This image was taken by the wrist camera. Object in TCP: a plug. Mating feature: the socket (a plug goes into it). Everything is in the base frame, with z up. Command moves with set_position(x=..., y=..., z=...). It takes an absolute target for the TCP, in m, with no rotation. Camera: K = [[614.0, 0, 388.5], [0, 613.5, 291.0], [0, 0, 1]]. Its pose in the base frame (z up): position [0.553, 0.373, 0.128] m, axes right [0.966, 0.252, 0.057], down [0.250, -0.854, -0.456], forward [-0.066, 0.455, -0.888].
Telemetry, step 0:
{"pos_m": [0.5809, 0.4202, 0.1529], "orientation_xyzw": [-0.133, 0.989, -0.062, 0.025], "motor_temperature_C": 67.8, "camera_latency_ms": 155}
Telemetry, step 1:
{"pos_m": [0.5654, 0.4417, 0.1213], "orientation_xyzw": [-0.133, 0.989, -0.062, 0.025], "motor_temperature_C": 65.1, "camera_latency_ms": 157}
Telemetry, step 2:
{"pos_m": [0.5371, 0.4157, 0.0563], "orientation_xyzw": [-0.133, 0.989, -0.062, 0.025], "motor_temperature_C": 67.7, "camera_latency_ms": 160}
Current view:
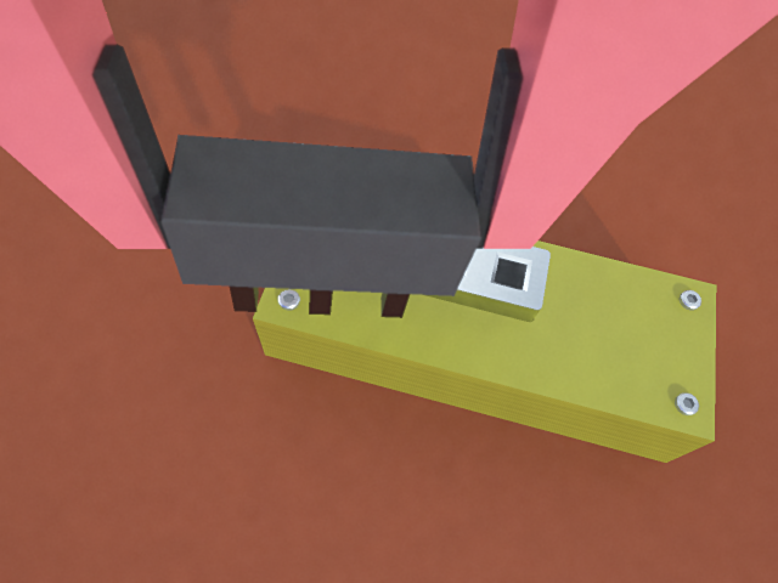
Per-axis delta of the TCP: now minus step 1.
[-0.0283, -0.0260, -0.0650]
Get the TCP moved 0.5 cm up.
set_position(x=0.5371, y=0.4157, z=0.0613)
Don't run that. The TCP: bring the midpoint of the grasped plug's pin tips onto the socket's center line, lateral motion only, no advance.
set_position(x=0.5566, y=0.4375, z=0.0563)
